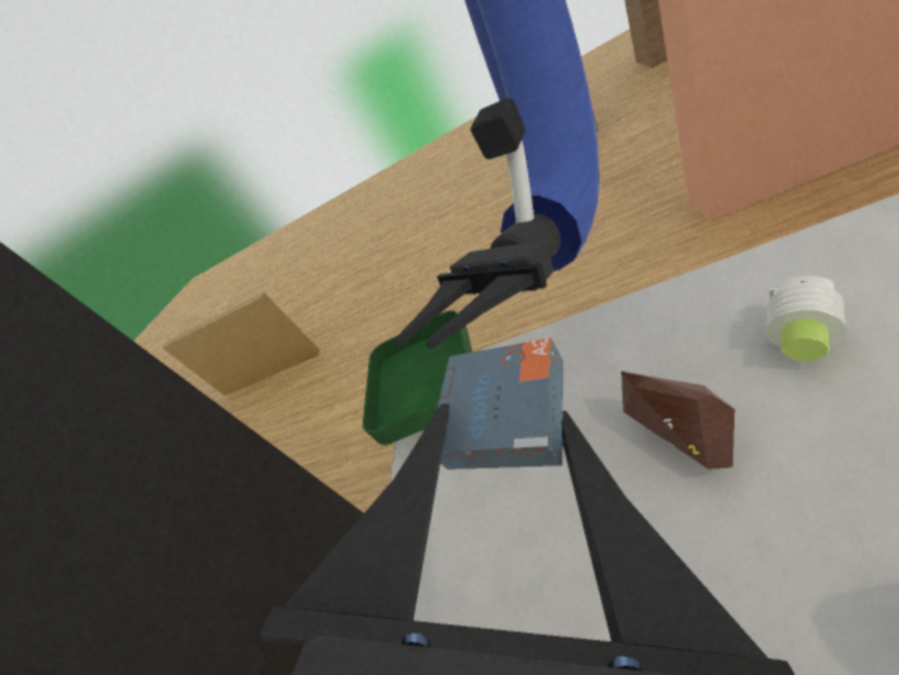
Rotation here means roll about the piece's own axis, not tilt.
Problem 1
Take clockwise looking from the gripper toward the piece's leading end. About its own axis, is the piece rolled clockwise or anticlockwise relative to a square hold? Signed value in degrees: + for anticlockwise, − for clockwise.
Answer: 27.0
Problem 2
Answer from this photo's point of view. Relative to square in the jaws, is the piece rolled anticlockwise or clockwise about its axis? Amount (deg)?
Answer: 27.0 deg anticlockwise
